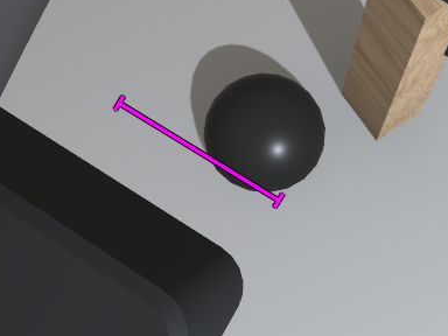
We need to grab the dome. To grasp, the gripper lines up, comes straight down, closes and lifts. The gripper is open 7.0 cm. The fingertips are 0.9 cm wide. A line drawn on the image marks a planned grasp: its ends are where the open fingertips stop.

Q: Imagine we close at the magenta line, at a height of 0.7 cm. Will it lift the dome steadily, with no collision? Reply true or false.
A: false
